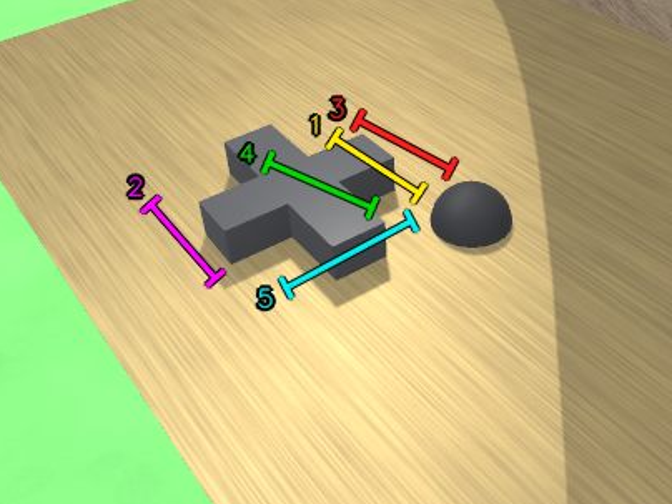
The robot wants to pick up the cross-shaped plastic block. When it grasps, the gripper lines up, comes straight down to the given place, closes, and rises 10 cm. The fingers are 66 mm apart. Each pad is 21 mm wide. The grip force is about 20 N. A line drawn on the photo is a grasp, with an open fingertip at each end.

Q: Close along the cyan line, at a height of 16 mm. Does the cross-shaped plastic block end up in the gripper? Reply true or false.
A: true
